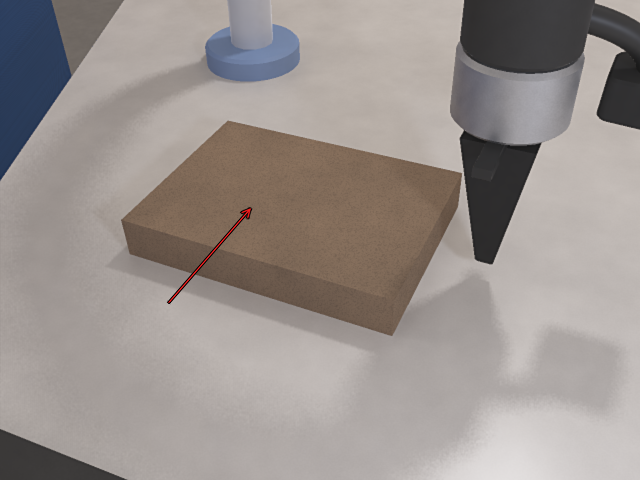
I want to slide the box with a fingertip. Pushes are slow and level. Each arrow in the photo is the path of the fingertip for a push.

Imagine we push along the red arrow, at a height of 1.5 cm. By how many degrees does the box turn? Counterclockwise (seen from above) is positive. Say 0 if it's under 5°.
-18
